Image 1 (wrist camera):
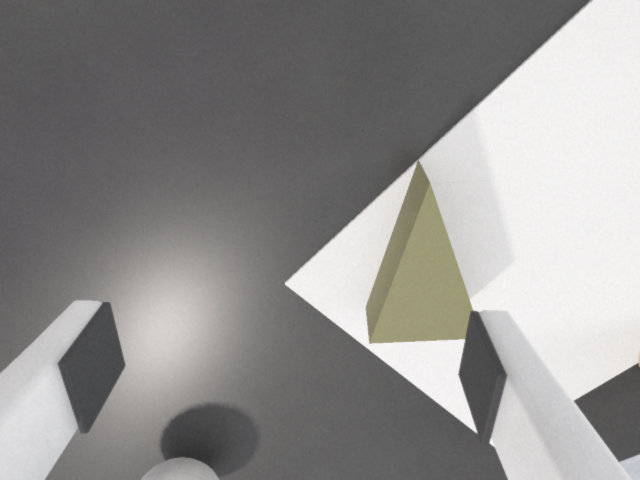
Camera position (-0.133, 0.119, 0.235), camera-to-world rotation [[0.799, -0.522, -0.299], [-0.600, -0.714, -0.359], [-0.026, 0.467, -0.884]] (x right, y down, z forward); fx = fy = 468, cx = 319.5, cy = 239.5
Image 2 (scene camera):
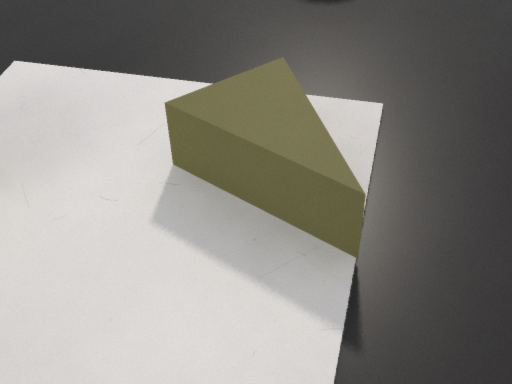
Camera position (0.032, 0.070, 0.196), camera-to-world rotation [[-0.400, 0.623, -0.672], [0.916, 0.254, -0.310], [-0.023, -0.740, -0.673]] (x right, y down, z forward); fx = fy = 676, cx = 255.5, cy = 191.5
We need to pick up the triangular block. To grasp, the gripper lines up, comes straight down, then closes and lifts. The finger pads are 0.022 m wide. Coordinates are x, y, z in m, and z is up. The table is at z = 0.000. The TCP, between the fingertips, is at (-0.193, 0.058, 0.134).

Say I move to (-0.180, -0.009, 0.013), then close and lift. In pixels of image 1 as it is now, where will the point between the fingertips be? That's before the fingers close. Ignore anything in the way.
(403, 261)

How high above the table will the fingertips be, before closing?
0.013 m

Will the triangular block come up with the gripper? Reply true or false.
true

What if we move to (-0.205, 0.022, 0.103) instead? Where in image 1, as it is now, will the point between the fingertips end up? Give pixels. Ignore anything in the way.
(333, 363)

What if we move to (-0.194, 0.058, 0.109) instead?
(294, 289)
